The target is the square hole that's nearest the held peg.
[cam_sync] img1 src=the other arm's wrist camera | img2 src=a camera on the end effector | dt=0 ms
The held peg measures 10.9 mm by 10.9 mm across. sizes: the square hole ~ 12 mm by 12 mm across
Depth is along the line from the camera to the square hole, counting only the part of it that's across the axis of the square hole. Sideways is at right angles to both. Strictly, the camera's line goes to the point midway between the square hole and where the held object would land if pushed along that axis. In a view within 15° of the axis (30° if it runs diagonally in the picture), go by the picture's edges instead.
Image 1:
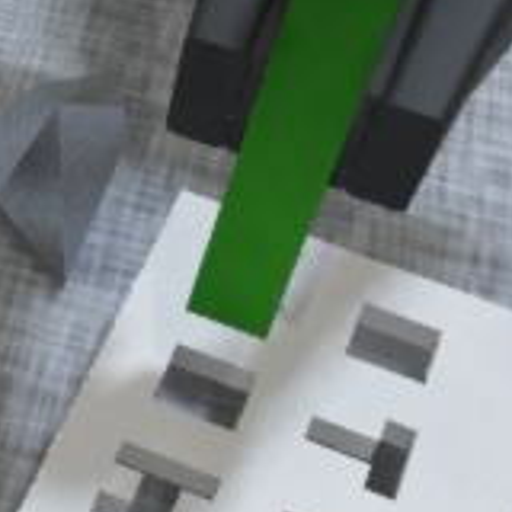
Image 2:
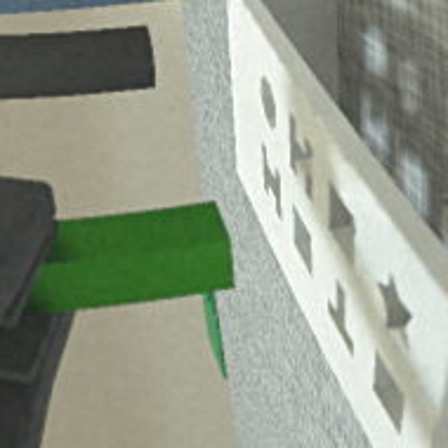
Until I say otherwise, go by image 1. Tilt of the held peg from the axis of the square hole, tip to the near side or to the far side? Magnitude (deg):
0°

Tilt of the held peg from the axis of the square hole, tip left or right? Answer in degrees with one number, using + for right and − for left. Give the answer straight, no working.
0

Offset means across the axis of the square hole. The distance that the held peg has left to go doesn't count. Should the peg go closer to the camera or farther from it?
Farther

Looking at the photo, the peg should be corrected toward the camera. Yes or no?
No
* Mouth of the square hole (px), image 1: (205, 386)
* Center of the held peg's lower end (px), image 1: (236, 298)
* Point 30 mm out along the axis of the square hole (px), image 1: (261, 232)
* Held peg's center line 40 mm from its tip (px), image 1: (324, 60)
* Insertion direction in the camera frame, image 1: [-0.07, 0.67, 0.74]
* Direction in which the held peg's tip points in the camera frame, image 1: [-0.07, 0.67, 0.74]
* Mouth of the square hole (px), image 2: (341, 225)
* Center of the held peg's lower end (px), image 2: (225, 243)
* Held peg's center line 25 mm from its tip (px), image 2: (68, 264)
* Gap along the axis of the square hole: 19 mm
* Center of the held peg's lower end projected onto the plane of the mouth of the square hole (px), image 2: (338, 220)
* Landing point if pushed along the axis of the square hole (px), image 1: (201, 393)

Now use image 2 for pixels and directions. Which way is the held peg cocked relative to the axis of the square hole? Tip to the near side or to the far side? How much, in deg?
0°
